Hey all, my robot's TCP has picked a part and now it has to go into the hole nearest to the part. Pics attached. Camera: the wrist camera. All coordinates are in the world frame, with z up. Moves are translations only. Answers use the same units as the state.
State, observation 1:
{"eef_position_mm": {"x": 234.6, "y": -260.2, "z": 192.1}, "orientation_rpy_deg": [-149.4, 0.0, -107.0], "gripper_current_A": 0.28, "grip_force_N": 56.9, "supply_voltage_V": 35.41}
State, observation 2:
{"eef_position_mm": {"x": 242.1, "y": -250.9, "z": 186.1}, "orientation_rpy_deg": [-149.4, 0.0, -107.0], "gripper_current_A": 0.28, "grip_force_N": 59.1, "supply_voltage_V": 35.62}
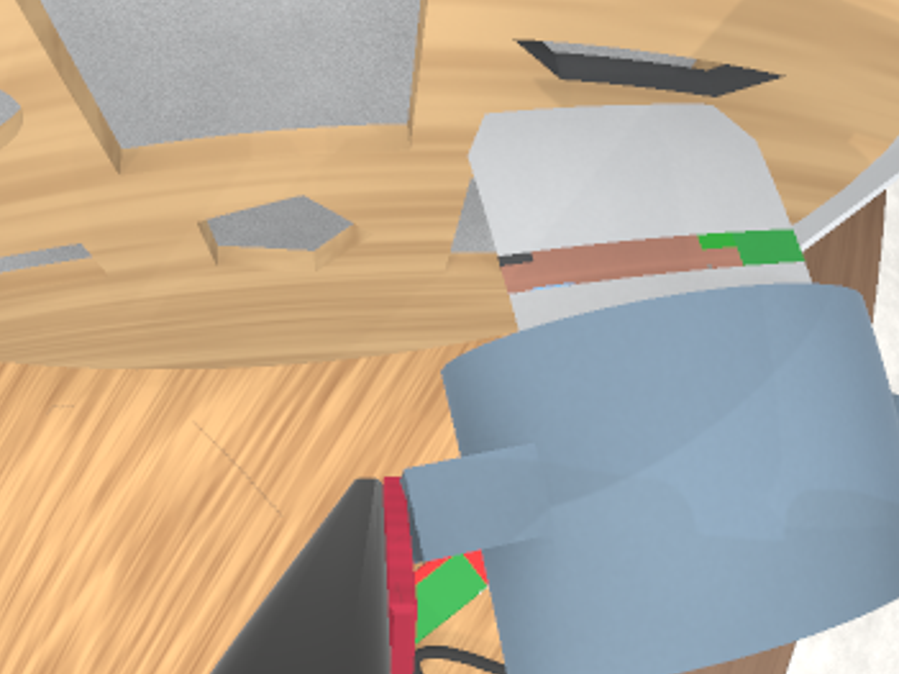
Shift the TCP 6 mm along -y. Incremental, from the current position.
{"x": 0.0, "y": -6.0, "z": 0.0}
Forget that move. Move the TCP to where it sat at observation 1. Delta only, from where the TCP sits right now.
{"x": -7.5, "y": -9.3, "z": 6.0}
